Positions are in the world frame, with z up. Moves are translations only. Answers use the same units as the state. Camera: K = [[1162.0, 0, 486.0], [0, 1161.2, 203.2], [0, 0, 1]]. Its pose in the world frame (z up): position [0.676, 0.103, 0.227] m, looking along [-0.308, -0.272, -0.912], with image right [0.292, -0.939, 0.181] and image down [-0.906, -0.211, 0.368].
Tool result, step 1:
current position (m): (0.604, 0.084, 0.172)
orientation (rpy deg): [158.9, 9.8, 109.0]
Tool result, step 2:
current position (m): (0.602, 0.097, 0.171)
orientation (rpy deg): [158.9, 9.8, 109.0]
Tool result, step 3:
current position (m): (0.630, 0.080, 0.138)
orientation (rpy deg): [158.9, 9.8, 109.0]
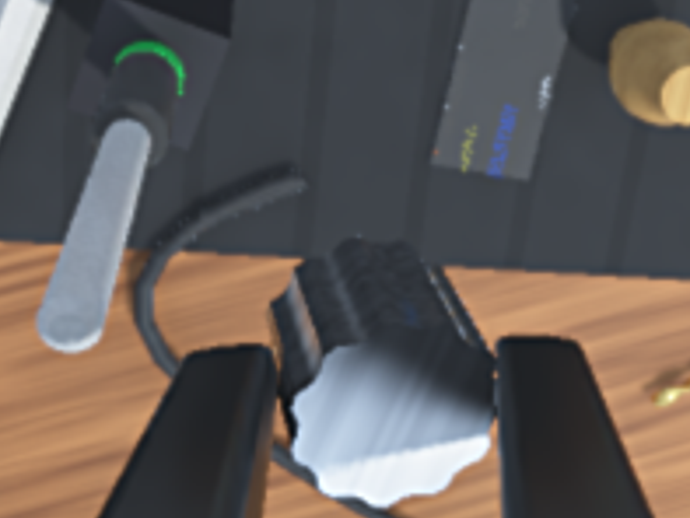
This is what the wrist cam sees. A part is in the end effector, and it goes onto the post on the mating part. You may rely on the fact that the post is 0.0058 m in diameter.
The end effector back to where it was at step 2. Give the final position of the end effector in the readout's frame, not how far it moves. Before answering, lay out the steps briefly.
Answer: Now at (0.630, 0.080, 0.138)
Move by (-0.028, 0.017, 0.033)
x: 0.630 - 0.028 = 0.602
y: 0.080 + 0.017 = 0.097
z: 0.138 + 0.033 = 0.171
Final answer: (0.602, 0.097, 0.171)

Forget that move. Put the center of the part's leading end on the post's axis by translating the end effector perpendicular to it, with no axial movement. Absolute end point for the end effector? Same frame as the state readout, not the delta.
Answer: (0.623, 0.105, 0.138)
